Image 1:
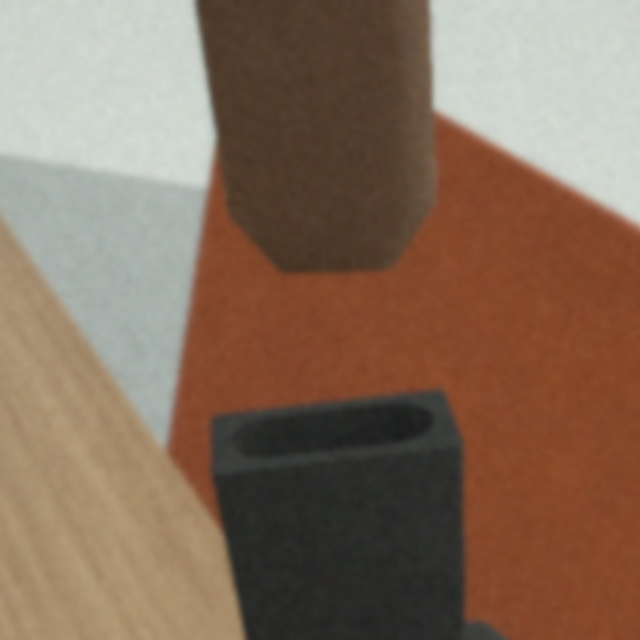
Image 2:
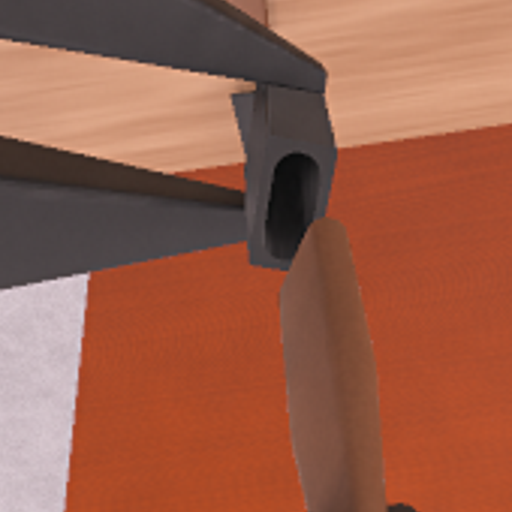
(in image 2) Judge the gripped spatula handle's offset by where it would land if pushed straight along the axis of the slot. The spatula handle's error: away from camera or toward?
Away from the camera.

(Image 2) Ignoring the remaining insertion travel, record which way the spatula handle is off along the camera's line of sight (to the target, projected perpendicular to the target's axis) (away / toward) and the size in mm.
Away, 2.3 mm

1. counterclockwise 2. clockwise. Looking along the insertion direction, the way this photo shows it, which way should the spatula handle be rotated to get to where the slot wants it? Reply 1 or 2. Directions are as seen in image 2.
1

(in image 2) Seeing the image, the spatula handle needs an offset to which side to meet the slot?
The left

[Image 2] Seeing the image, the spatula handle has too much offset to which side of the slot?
The right

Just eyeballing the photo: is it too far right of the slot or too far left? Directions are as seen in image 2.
It's too far right.
